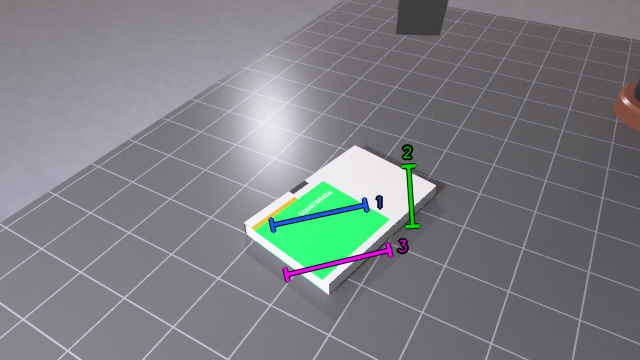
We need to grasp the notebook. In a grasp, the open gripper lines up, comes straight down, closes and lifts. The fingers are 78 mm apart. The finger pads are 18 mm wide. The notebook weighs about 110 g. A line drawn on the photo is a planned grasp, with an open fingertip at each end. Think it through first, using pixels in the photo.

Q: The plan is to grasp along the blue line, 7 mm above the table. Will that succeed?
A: Open fingertips: (272, 225) and (365, 205)
Way in: a finger hits the notebook at (268, 228).
Answer: No.
